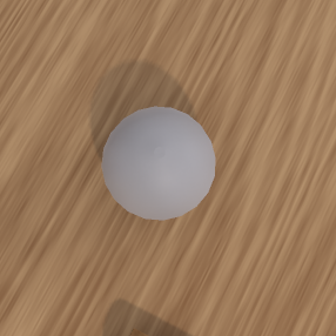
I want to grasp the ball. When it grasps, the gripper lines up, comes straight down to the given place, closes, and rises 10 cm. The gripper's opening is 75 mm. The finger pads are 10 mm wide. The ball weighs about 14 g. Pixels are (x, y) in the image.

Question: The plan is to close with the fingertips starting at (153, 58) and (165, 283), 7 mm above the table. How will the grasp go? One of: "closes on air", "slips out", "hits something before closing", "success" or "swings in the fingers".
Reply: success
